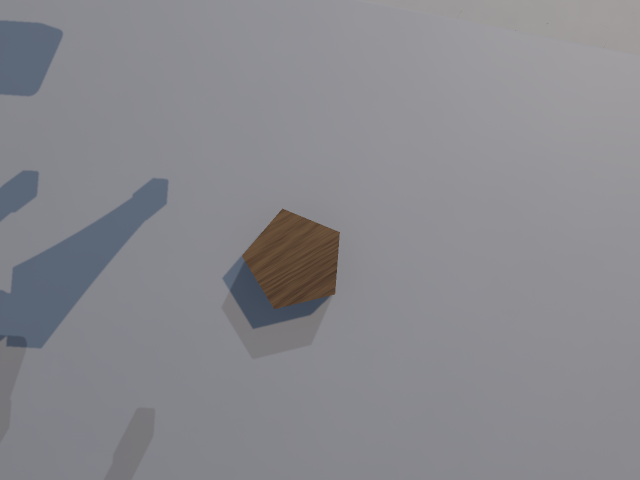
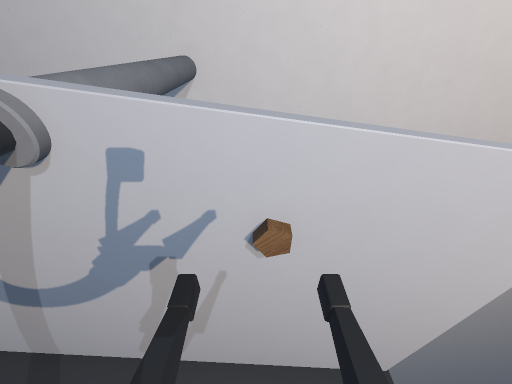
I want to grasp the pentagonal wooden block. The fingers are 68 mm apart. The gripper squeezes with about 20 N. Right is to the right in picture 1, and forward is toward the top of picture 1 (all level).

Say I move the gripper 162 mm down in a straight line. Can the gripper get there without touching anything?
Yes
